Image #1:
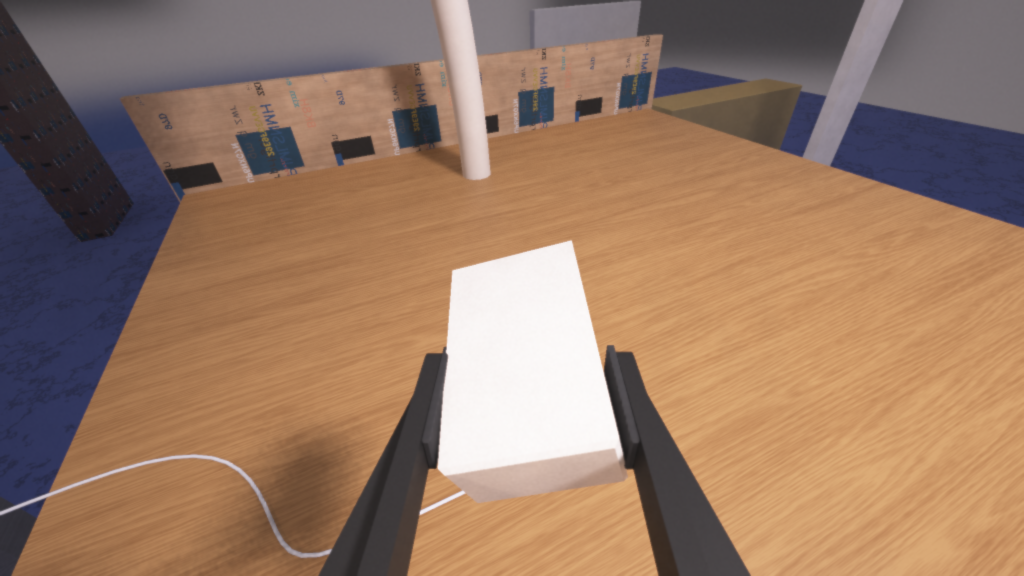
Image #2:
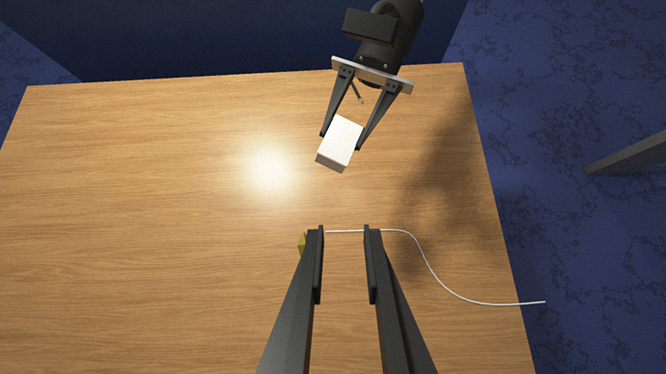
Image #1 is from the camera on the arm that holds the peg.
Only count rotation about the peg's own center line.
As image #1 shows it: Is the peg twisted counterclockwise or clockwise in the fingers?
Counterclockwise
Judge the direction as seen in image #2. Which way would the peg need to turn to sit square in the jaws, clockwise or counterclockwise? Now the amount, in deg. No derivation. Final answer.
Counterclockwise, 14°
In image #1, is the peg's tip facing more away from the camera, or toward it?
Away
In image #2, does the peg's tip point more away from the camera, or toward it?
Toward
